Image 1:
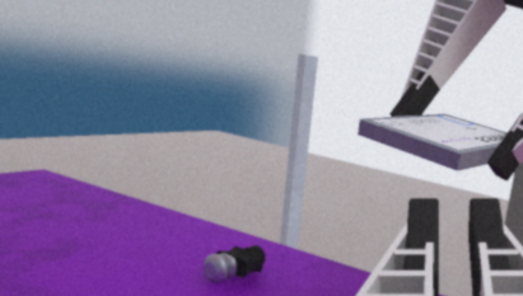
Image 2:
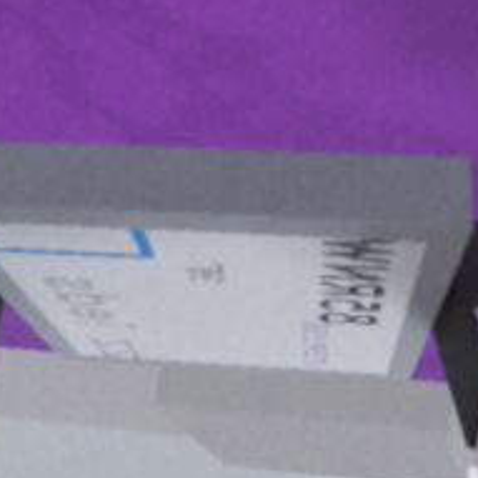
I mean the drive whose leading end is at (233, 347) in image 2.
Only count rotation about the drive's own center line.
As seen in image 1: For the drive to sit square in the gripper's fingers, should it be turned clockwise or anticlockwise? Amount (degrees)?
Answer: Clockwise, 5°

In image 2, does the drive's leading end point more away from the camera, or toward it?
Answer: Away

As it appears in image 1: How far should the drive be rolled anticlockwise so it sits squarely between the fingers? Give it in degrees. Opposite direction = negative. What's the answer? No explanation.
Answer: -5
